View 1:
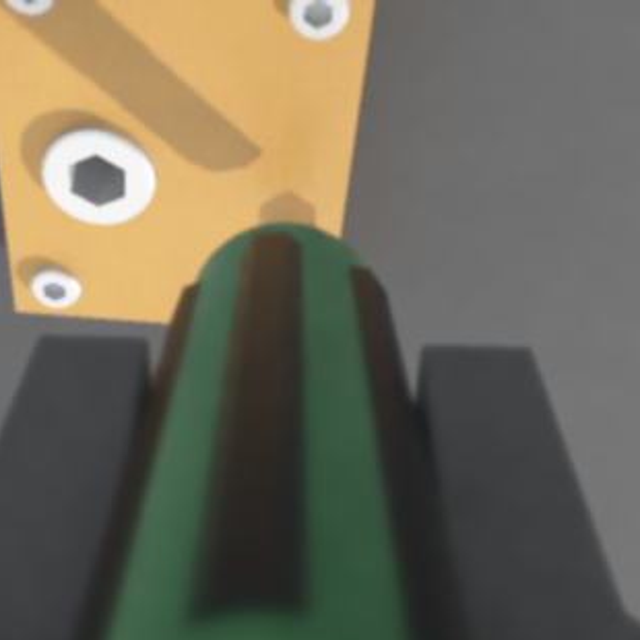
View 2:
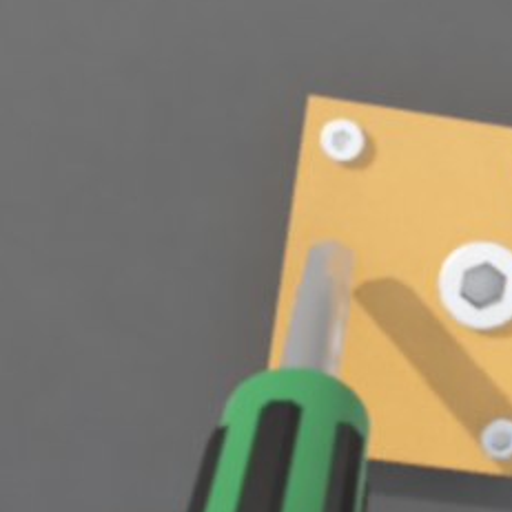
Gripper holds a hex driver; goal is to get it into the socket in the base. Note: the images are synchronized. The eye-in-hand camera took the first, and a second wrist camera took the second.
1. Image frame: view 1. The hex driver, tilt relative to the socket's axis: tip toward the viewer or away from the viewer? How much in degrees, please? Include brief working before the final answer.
If it were straight, the hex driver would be seen about 38° from end-on
It's seen about 13° from end-on
Its back end leans 38 - 13 = 25° toward the viewer, so its tip points away from the viewer
Answer: away, 25°

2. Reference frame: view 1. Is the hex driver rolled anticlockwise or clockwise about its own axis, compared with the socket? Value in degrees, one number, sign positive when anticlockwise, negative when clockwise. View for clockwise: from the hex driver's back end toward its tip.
4

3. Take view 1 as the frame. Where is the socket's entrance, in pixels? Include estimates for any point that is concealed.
(97, 181)

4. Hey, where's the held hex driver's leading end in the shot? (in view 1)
(287, 220)

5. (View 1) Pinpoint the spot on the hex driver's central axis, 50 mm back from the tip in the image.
(282, 371)

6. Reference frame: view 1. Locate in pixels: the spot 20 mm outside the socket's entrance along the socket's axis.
(72, 301)

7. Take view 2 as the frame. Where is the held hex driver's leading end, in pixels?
(331, 258)

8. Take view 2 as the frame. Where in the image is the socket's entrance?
(483, 286)

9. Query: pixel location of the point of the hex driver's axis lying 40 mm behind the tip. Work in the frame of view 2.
(293, 443)

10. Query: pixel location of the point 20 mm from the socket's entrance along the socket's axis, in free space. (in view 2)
(491, 305)

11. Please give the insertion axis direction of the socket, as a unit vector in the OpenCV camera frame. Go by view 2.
[-0.12, -0.09, 0.99]

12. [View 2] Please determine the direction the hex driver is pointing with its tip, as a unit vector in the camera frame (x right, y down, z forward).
[-0.06, -0.51, 0.86]

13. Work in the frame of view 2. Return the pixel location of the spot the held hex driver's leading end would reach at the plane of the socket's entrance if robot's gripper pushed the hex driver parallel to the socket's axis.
(332, 256)

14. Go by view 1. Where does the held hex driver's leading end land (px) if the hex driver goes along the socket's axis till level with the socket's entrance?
(287, 204)
